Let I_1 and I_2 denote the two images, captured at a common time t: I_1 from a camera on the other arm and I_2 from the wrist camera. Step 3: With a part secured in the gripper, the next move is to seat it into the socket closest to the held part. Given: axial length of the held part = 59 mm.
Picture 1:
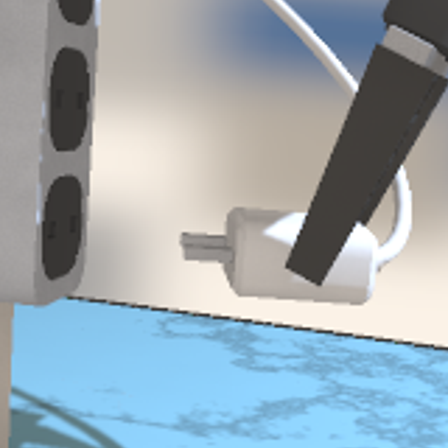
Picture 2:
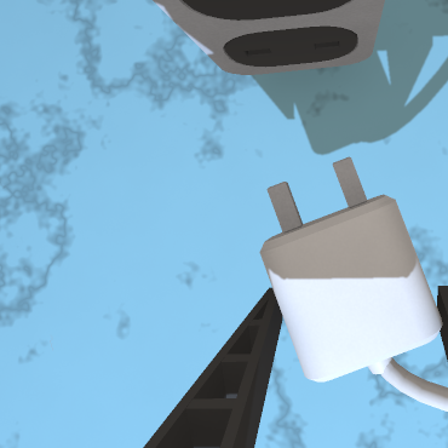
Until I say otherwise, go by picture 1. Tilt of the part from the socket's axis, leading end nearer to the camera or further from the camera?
nearer
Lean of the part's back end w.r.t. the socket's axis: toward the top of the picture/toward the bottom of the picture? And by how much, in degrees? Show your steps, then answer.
Leading end at [181, 245]
50 mm back along its center line: [335, 257]
If it were straight, that would be at [338, 261]
The difference has a component of 3.6 px toward the top of the picture
At about 3.16 px/mm, that's 3.6 / 3.16 = 1.1 mm
Its back end leans asin(1.1 / 50) = 1° that way, so its leading end points toward the bottom of the picture
=> up, 1°
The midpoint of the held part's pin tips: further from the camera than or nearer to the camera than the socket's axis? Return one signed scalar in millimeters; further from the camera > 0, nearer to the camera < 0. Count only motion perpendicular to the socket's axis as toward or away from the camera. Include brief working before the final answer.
Picture 1: leading end at [181, 245], socket at [63, 226]
Picture 2: leading end at [309, 172], socket at [292, 49]
Let g be the gap along the axis, d the offset away from picture 1's camera, and s the offset downward in picture 1
s ≈ 2.5 mm
In picture 1 it looks 37.9 mm out along the axis: 0.95 g + 0.31 d = 37.9
In picture 2 it looks 1.2 mm across the axis (right is positive): 1.0 d - 0.05 s = 1.2
Solving: g = 39.5 mm, d = 1.3 mm
=> 1.3
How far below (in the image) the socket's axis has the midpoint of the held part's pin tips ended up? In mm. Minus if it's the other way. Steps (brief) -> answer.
Leading end at [181, 245], socket at [63, 226]
Gap along the axis ≈ 39.5 mm
Pushed straight in, it lands at [64, 234]
Its miss has a component of 7.7 px toward the bottom of the picture
Scale that way ≈ 3.05 px/mm
Offset = 7.7 / 3.05 = 2.5 mm
=> 2.5
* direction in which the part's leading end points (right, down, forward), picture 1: [-1.00, -0.07, 0.01]
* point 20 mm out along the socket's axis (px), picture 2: [299, 110]
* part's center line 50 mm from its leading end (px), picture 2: [365, 322]
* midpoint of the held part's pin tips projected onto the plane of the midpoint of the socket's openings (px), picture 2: [296, 51]
